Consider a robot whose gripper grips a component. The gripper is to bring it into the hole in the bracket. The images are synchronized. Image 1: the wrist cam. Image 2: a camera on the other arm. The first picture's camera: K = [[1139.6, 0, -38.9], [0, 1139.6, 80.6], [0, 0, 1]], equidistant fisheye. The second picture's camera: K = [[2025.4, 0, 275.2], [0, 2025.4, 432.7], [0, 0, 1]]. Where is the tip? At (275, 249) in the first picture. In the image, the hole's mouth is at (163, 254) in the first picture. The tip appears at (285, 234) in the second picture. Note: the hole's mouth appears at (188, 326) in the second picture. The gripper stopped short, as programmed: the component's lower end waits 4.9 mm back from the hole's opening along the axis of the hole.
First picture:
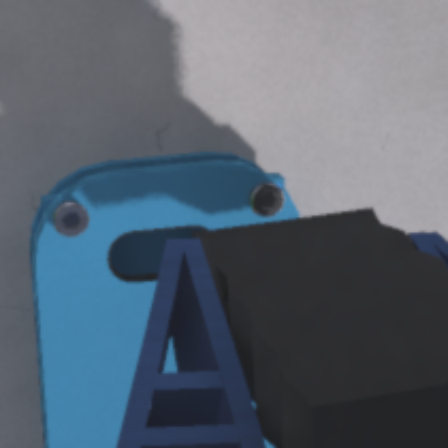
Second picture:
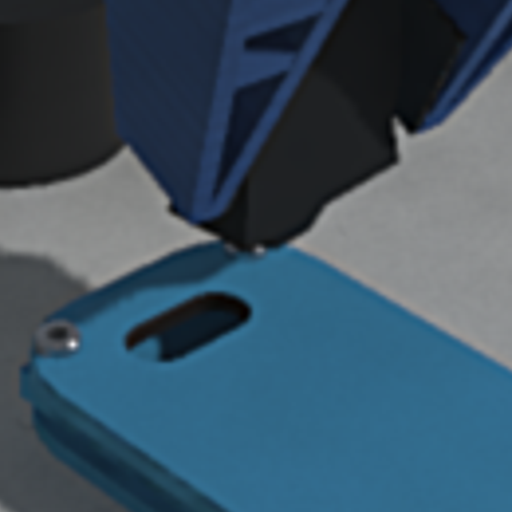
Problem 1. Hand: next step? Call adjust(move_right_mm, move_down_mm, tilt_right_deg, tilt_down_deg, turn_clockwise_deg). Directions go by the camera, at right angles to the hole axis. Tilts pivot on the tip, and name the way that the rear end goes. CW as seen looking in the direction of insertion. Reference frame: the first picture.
adjust(-14.4, 1.8, 2, 1, 2)
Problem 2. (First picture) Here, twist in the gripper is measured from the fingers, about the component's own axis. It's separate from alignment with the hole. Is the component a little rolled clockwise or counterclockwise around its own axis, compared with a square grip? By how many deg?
counterclockwise, 7.0 degrees
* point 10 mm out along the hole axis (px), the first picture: (176, 276)
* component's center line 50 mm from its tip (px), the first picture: (395, 388)
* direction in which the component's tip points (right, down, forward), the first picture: [0.04, -0.12, 0.99]
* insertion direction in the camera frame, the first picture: [0.00, -0.14, 0.99]
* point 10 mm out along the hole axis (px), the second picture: (191, 244)
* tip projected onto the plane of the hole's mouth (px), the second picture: (282, 272)
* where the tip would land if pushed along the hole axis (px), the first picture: (266, 239)
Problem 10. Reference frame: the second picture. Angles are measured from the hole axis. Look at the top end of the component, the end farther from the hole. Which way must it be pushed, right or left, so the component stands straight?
Right
